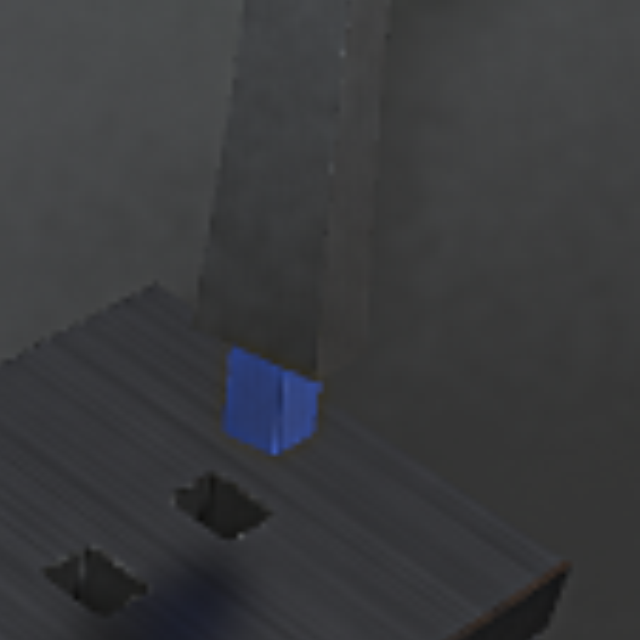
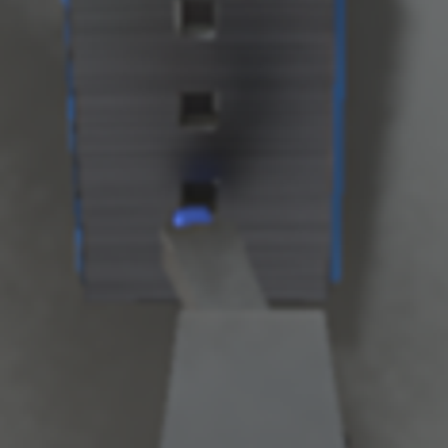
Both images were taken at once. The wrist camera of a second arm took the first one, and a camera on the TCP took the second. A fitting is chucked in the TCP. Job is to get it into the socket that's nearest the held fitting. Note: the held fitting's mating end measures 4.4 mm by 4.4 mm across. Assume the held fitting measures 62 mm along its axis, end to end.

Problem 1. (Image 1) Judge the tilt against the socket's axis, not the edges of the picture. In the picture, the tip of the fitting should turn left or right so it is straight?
left
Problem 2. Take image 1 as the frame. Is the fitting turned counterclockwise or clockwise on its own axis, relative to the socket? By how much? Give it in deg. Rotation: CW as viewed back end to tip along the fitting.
Hard to tell from this view: probably between 8 degrees clockwise and 22 degrees counterclockwise. I'd look again from closer, or from another side.
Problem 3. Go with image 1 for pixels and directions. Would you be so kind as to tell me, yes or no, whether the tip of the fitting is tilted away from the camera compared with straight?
No
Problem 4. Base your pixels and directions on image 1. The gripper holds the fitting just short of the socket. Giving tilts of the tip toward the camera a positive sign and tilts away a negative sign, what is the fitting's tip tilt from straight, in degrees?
+5°
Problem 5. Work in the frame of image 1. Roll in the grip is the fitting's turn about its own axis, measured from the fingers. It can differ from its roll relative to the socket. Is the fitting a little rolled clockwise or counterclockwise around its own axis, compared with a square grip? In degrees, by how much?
Can't tell exactly from this view: probably between 21 degrees clockwise and 9 degrees counterclockwise. I'd look again from closer, or from another side.
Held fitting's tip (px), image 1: (267, 432)
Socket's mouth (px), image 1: (221, 505)
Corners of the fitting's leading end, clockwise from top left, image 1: (220, 431), (260, 408), (315, 433), (275, 457)
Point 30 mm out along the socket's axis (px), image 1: (342, 131)
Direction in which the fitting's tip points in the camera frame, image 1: [-0.05, 0.91, 0.40]
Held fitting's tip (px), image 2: (190, 223)
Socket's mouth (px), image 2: (199, 199)
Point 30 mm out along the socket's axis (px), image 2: (189, 288)
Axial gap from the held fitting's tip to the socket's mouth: 6.2 mm
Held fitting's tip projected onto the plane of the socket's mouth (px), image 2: (192, 207)
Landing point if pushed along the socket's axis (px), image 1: (243, 507)
